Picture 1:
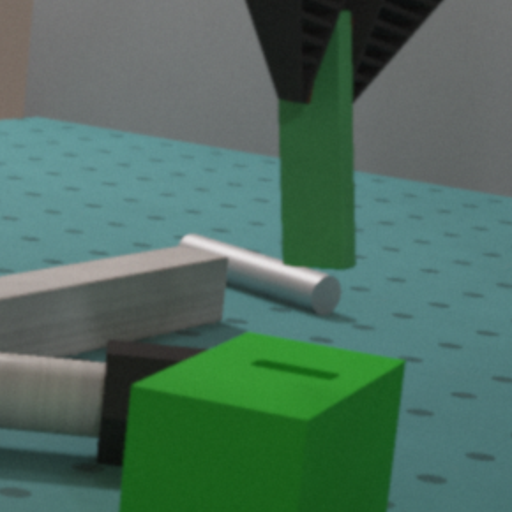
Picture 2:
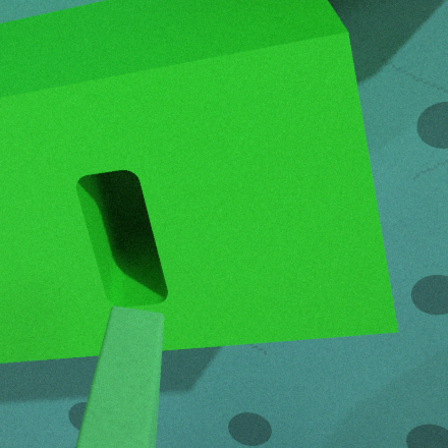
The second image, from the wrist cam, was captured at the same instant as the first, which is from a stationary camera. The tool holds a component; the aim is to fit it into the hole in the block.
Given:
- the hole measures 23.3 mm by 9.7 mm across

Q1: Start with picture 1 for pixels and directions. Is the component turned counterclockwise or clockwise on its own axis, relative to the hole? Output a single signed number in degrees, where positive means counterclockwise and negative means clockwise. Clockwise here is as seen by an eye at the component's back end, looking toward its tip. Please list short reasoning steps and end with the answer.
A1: Across its tip, its midline runs from [289, 265] to [348, 269]
Matched to the hole, that would run from [285, 266] to [352, 267]
So it's rolled about 15° clockwise
Final answer: -15
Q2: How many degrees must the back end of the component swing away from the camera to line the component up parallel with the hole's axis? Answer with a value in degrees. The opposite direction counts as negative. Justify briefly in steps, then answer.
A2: If it were straight, the component would be seen about 80° from end-on
It's seen about 83° from end-on
Its back end leans 83 - 80 = 3° away from the camera, so its tip points toward the camera
Final answer: -3
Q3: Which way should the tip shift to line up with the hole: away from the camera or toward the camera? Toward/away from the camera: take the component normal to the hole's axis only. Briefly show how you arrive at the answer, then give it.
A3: Picture 1: tip at [319, 267], hole at [294, 369]
Picture 2: tip at [133, 382], hole at [122, 240]
Let g be the gap along the axis, d the offset away from picture 1's camera, and s the offset to the right in picture 1
s ≈ 3.2 mm
In picture 1 it looks 27.6 mm out along the axis: 0.98 g + 0.22 d = 27.6
In picture 2 it looks 3.8 mm across the axis (right is positive): 0.79 d + 0.61 s = 3.8
Solving: g = 27.6 mm, d = 2.3 mm
Final answer: Toward
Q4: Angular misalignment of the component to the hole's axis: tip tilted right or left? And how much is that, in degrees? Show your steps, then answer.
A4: Tip at [319, 267]
30 mm back along its center line: [316, 154]
If it were straight, that would be at [332, 155]
The difference has a component of 15.9 px left
At about 3.85 px/mm, that's 15.9 / 3.85 = 4.1 mm
Its back end leans asin(4.1 / 30) = 8° that way, so its tip points right
Final answer: Right, 8°
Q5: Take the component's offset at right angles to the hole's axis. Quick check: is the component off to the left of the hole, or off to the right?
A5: It's off to the right.
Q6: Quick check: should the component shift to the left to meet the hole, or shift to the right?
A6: It should shift to the left.
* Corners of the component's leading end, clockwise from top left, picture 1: [284, 266], [295, 264], [353, 268], [343, 270]
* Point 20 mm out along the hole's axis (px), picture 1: [303, 296]
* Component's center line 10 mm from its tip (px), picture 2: [124, 438]
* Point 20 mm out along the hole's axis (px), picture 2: [109, 325]
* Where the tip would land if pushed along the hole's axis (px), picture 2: [146, 251]
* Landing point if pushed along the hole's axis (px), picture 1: [307, 369]
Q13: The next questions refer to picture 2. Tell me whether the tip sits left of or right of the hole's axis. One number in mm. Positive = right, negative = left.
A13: 3.7
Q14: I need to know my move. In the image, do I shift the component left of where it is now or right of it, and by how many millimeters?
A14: Left of it, 3.7 mm
